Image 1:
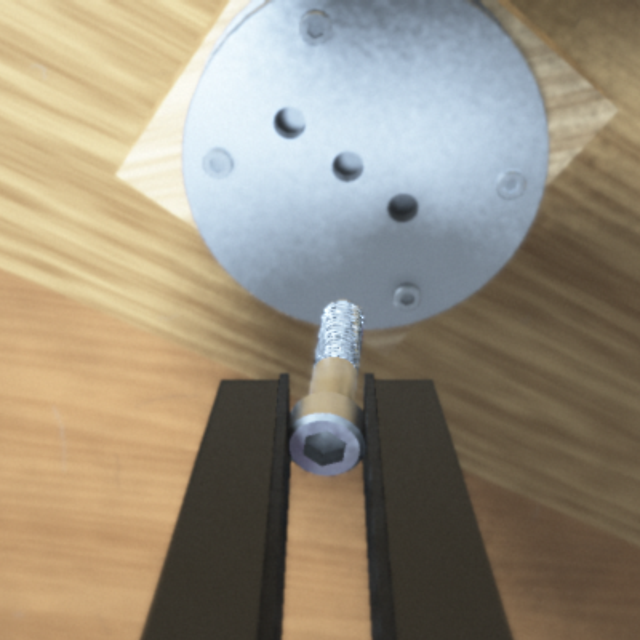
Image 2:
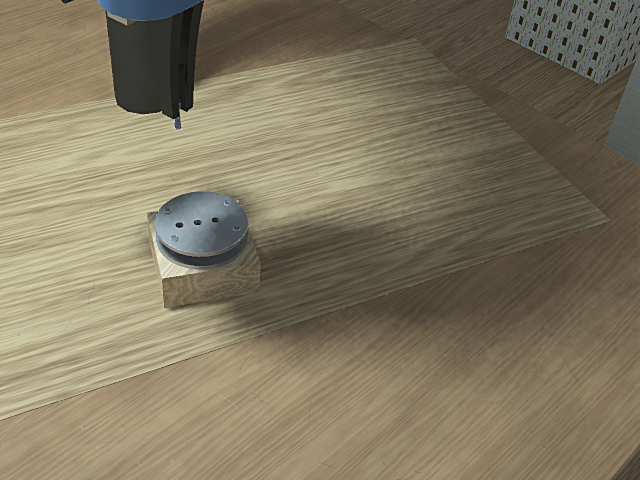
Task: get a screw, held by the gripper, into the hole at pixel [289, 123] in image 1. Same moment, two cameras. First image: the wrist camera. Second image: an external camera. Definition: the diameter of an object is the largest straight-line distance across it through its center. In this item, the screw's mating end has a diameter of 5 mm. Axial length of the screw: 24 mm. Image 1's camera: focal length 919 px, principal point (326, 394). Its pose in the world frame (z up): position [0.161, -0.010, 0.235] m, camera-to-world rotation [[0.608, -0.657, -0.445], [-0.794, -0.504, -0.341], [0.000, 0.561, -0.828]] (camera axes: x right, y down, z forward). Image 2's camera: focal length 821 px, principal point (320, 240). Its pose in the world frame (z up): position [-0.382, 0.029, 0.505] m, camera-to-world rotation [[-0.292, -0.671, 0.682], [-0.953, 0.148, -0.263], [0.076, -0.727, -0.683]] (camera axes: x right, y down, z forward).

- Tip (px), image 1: (343, 317)
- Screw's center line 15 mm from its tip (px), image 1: (332, 392)
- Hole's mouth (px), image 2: (179, 225)
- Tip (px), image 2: (178, 127)
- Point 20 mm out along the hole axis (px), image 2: (178, 206)
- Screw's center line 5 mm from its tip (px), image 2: (177, 122)
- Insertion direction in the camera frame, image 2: [-0.08, 0.73, 0.68]
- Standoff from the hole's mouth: 88 mm
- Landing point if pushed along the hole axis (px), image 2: (182, 216)
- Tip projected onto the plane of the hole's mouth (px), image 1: (336, 96)

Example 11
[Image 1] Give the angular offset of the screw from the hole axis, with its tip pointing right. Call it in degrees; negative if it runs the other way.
5

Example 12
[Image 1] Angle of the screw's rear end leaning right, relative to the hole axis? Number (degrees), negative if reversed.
-5

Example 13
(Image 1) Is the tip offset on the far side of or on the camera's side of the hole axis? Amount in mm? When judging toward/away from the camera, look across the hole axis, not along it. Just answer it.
6 mm to the camera's side

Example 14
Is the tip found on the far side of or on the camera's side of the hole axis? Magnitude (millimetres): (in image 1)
6 mm to the camera's side

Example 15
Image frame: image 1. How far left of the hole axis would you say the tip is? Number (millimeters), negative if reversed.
-9

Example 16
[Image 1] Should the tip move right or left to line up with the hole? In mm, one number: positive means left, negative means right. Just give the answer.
9

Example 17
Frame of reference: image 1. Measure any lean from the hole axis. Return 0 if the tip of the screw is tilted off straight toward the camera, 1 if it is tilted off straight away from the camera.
0

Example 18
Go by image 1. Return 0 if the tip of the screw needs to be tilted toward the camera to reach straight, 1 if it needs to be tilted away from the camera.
1

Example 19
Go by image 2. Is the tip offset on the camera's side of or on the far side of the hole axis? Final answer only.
Far side

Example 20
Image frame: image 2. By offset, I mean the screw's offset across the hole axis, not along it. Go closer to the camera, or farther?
Closer.
